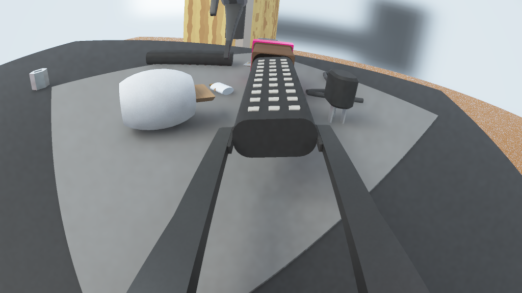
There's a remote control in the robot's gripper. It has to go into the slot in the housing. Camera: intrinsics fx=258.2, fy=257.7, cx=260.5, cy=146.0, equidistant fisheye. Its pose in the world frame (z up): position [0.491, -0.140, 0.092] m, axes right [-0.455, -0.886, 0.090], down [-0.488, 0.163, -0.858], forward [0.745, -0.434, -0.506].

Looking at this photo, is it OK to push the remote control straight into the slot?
Not yet. Roll the remote control 8° clockwise, as seen from its back end. Then push it straight in.
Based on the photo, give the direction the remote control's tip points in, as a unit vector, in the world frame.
[0.87, -0.49, 0.01]
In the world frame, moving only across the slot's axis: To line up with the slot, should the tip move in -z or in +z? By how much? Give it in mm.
0.4 mm -z
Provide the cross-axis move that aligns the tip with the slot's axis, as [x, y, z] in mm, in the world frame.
[0.0, -0.1, -0.4]
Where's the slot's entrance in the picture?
(272, 65)
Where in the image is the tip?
(272, 67)
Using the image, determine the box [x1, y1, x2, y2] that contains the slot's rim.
[252, 53, 292, 76]
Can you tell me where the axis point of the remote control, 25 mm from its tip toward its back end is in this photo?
(273, 73)
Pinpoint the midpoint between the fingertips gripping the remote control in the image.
(274, 128)
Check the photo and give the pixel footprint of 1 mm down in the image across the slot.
1.0
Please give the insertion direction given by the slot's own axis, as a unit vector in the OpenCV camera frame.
[0.03, -0.51, 0.86]
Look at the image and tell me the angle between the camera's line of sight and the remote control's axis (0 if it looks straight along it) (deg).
13
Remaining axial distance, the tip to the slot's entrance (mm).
Unclear from nearly end-on: probably 6 to 32 mm. A side view would help.
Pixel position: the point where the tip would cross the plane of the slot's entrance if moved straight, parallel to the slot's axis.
(272, 64)
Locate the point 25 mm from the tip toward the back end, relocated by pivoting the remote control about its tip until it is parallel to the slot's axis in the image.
(273, 73)
